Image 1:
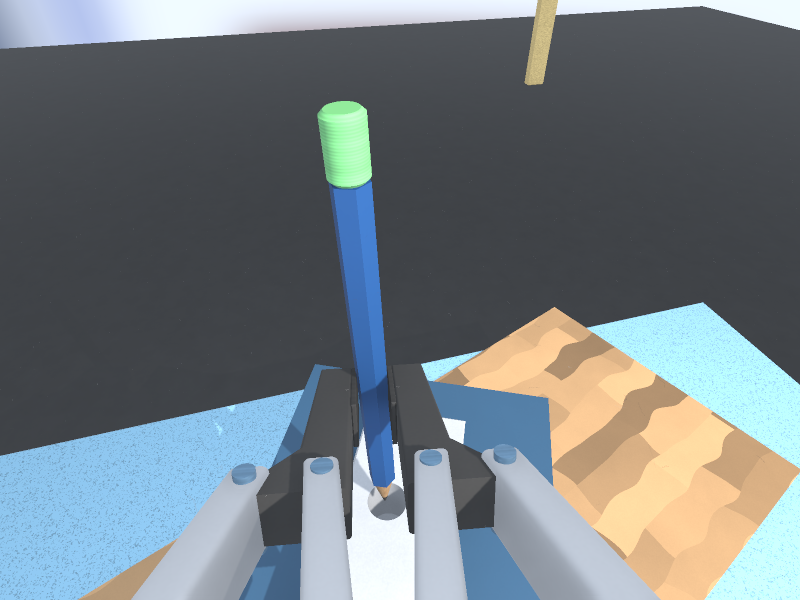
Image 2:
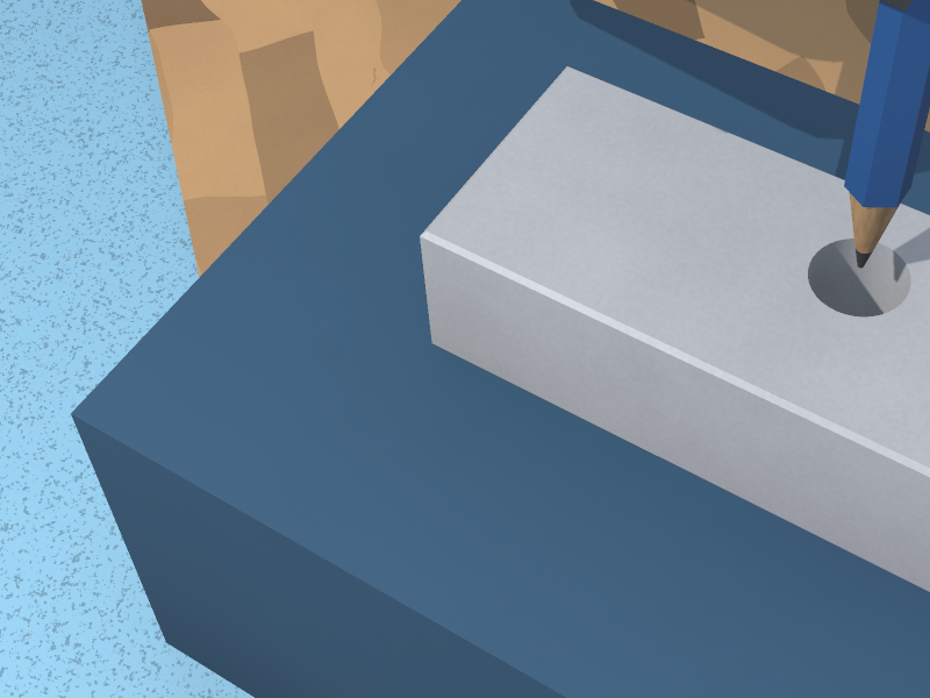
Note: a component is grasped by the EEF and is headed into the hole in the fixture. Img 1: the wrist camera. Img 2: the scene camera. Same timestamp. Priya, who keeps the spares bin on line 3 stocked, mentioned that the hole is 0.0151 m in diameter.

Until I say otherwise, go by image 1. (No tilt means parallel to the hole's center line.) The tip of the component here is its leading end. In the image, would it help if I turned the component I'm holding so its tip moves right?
No

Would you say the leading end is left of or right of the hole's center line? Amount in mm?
0.8 mm left
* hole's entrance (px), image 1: (387, 500)
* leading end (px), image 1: (385, 499)
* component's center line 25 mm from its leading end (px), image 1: (381, 463)
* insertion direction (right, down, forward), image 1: [0.00, 0.76, 0.65]
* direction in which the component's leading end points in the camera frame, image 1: [0.04, 0.76, 0.65]
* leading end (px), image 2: (860, 265)
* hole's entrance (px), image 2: (859, 277)
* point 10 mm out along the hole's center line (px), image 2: (868, 232)
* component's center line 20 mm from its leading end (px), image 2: (881, 169)
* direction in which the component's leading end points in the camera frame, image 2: [0.04, 0.63, 0.78]
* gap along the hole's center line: 1.6 mm
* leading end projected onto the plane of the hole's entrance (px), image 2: (859, 272)
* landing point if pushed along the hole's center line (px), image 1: (385, 501)
